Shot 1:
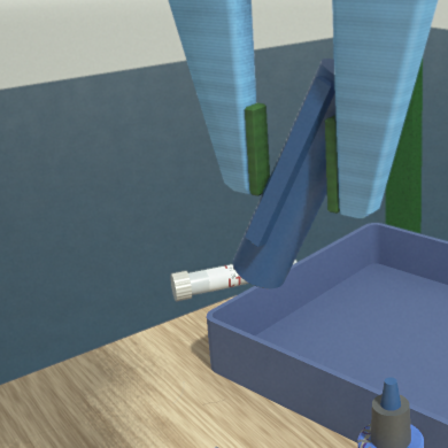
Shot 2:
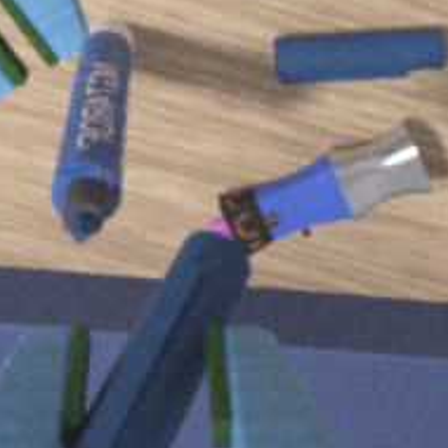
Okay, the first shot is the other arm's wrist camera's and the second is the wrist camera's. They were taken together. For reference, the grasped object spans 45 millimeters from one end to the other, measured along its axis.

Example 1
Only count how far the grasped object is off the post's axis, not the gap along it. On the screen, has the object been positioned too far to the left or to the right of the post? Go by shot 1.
It has been positioned too far to the left.
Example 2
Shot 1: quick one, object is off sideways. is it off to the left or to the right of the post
to the left
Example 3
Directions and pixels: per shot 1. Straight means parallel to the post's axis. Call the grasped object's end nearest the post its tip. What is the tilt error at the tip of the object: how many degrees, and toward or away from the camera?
6.1° away from the camera
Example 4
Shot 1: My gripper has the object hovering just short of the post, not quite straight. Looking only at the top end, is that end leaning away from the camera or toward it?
Toward the camera.
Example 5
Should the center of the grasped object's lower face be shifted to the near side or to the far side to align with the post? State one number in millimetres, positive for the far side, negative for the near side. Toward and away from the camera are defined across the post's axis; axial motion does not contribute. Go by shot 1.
-2.8
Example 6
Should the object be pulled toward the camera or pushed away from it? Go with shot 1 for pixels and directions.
pulled
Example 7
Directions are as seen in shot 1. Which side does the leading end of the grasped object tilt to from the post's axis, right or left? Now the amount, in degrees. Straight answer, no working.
left, 24.9 degrees
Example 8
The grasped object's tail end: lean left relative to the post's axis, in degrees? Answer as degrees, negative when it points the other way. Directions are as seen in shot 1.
-24.9
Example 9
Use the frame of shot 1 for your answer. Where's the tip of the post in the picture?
[390, 380]
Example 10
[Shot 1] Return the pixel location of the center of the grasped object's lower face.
[258, 271]
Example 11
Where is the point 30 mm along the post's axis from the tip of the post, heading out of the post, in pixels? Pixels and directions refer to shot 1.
[390, 249]
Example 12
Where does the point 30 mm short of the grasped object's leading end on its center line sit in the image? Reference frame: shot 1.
[316, 144]
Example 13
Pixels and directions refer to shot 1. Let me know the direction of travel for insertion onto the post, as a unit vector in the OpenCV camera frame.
[0.03, 0.95, 0.31]
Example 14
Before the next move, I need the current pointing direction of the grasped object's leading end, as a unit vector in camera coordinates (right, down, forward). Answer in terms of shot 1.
[-0.40, 0.84, 0.36]
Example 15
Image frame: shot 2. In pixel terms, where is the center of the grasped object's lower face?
[216, 258]
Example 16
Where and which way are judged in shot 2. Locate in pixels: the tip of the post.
[80, 237]
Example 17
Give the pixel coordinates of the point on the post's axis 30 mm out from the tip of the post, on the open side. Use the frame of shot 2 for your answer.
[64, 351]
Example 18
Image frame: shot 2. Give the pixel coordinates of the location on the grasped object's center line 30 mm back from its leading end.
[134, 419]
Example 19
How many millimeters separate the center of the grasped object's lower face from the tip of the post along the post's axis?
24.8 mm
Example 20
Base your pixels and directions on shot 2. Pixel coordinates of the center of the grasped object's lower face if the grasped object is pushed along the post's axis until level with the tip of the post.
[208, 175]
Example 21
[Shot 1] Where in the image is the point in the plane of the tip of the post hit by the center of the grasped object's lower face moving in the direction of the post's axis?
[265, 377]
